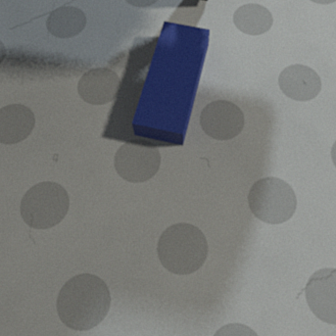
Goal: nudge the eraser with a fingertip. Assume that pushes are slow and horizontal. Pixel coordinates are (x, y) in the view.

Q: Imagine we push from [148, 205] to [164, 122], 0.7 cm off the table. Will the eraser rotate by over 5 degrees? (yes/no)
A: no

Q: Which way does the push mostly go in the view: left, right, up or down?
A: up
